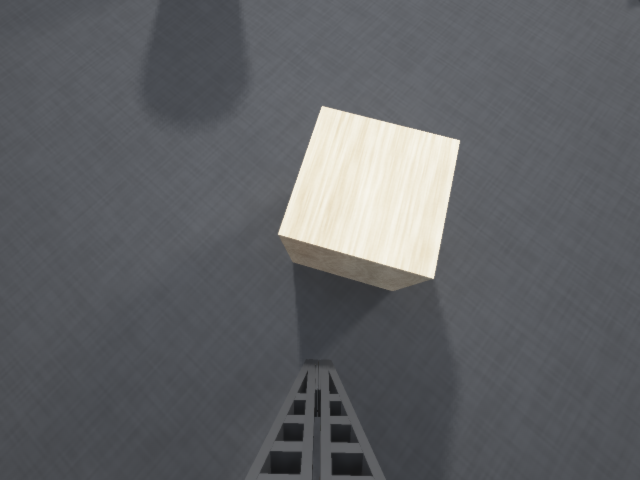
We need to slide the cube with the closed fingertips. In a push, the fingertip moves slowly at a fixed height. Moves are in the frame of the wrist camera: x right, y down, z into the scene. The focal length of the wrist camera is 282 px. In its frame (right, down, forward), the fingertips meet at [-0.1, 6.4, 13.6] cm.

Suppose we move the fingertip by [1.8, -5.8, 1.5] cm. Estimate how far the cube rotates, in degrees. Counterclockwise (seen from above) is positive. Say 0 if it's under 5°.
0

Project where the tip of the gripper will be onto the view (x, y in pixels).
[351, 251]

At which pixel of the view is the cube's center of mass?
[362, 211]
